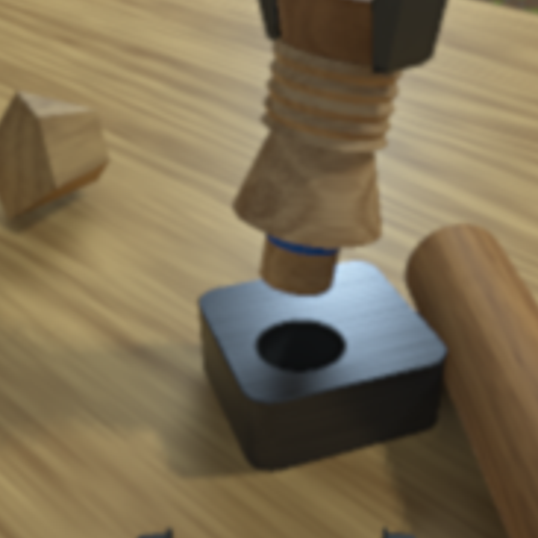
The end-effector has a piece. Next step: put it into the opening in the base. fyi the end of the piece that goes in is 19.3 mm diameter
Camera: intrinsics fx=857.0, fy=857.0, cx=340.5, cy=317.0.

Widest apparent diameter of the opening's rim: 88 px
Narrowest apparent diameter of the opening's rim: 51 px
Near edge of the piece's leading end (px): (296, 296)
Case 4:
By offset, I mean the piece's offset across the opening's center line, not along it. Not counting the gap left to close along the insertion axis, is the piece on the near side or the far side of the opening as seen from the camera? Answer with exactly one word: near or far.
far
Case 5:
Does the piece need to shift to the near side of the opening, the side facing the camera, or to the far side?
near
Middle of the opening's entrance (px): (300, 344)
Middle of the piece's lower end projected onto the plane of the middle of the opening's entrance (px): (296, 316)
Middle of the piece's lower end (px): (295, 280)
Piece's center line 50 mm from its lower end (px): (332, 86)
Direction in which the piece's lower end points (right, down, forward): [-0.19, 0.88, 0.44]
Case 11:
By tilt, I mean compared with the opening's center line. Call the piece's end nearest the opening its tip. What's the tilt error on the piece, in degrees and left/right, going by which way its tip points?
10.1° left
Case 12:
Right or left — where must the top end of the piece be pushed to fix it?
It must be pushed to the left.
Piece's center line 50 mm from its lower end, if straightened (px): (294, 90)
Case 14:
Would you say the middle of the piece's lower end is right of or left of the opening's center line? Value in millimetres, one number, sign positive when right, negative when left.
-1.2
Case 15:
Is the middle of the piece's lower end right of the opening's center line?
No
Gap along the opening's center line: 10.9 mm
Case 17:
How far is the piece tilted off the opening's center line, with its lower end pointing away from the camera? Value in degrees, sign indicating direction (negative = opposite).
-7.1
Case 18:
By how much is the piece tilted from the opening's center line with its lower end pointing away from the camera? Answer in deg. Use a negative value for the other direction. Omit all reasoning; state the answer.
-7.1
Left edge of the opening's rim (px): (256, 344)
